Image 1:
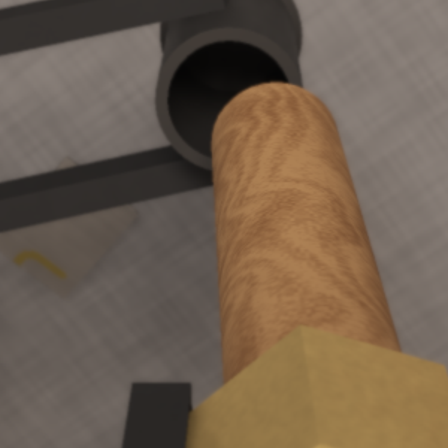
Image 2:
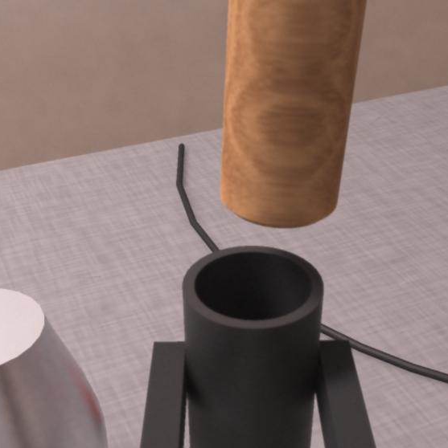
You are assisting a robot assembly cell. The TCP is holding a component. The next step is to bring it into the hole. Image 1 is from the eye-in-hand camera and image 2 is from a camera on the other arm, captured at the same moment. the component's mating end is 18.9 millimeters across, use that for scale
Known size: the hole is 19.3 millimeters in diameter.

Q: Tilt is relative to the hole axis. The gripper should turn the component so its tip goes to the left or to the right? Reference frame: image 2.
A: So the tip goes to the right.
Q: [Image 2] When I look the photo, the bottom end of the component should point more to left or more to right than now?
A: right
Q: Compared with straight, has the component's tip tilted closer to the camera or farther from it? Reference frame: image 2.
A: Closer to the camera.
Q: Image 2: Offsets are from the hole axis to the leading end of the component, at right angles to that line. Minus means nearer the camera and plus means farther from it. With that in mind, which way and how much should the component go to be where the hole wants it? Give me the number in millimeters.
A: -6 mm
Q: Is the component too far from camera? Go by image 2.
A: Yes
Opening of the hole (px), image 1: (229, 101)
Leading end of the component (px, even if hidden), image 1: (275, 141)
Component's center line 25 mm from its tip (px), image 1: (285, 205)
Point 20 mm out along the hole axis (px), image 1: (229, 139)
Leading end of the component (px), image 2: (277, 202)
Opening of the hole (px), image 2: (253, 284)
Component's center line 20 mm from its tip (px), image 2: (289, 82)
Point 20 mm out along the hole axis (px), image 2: (255, 175)
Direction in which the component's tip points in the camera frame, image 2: [-0.06, 0.82, 0.57]
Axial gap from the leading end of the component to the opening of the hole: 12 mm
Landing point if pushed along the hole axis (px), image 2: (275, 263)
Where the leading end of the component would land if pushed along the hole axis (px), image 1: (273, 119)
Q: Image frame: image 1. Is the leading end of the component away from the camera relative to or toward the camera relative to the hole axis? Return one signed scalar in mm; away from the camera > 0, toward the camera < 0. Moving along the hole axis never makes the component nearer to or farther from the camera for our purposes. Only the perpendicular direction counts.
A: 3
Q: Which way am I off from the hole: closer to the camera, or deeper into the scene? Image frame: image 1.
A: Deeper into the scene.
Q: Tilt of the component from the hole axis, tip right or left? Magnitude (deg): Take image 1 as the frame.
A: 2° left
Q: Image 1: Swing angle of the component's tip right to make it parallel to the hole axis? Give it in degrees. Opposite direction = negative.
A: 2
